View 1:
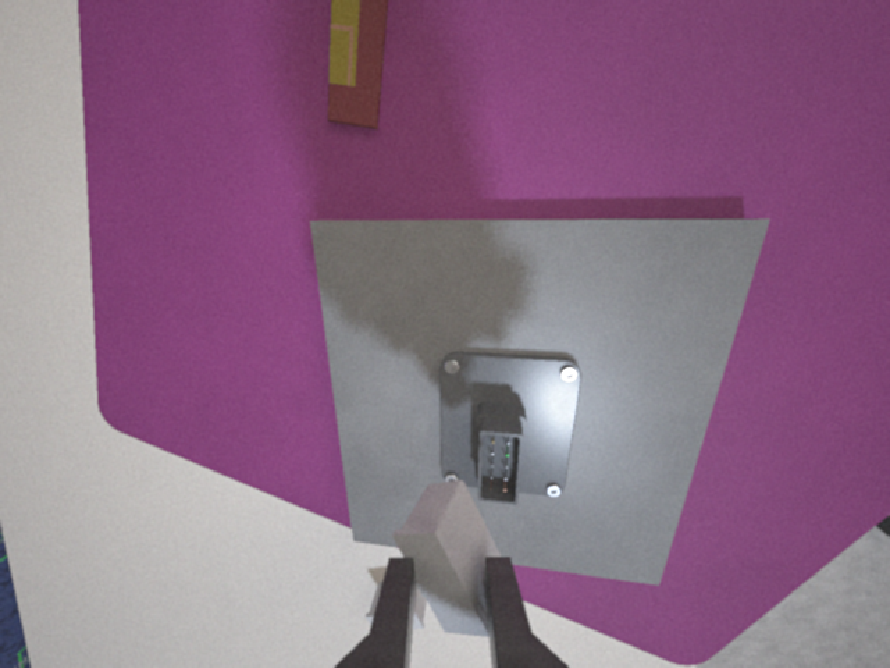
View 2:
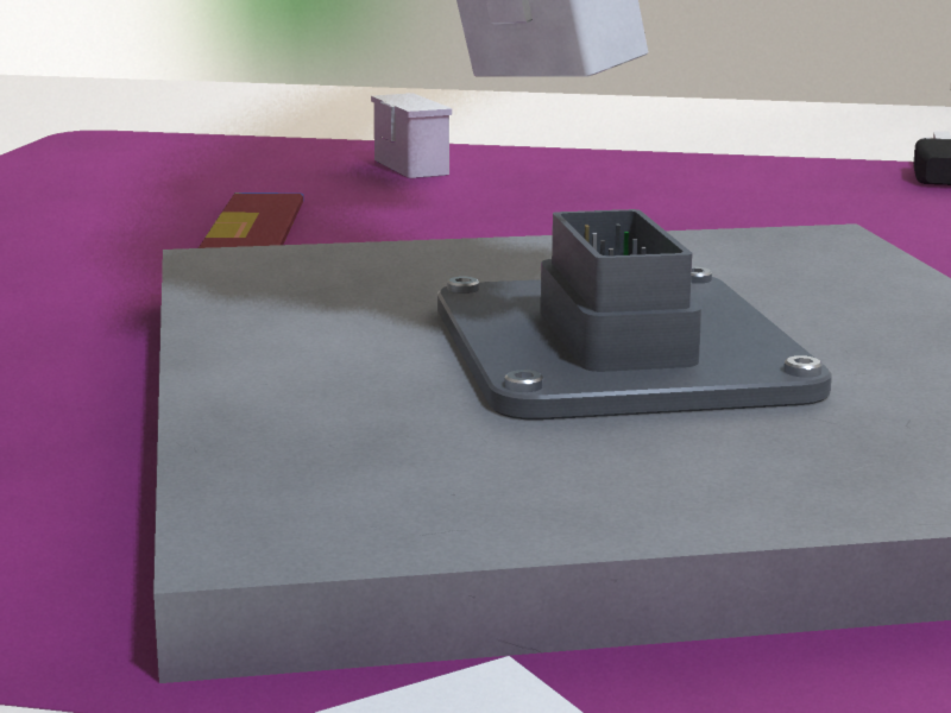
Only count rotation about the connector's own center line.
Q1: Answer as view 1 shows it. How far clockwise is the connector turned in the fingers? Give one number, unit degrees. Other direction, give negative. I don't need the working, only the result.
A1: -27
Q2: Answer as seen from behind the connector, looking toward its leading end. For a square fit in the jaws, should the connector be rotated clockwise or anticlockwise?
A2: Clockwise
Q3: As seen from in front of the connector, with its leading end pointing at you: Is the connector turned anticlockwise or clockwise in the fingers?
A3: Clockwise
